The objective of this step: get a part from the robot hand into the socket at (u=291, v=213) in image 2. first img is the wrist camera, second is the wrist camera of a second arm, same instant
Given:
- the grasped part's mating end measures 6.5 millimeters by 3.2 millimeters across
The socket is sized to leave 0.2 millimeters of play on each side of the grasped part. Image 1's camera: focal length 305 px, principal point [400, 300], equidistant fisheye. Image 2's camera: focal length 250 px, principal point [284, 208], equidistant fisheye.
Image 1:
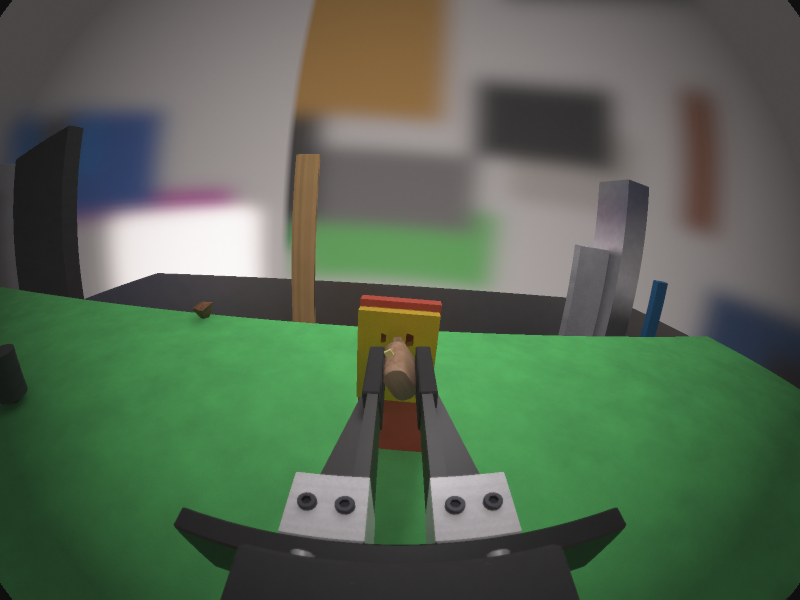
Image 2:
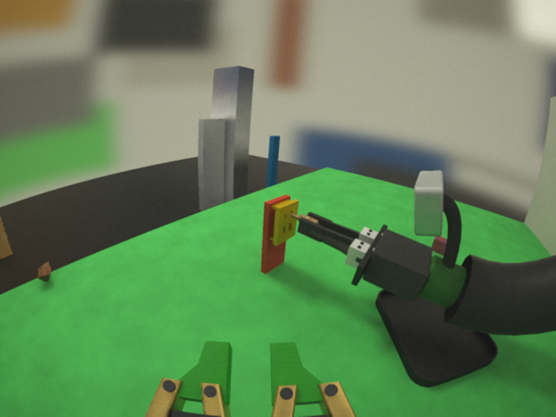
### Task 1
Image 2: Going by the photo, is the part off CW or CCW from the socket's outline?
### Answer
It's off 33° CCW.

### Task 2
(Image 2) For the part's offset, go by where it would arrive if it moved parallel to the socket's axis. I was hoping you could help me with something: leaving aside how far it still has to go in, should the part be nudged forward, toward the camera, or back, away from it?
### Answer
back

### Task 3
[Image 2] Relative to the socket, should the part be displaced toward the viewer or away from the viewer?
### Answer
Away from the viewer

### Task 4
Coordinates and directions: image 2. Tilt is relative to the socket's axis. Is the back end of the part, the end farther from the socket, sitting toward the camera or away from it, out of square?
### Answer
Away from it

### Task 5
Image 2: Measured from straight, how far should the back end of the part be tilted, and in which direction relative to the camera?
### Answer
5°, toward the camera

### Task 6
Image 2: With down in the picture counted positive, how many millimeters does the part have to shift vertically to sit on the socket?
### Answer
-2 mm

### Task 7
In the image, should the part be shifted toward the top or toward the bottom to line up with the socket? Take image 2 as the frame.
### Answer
Toward the top
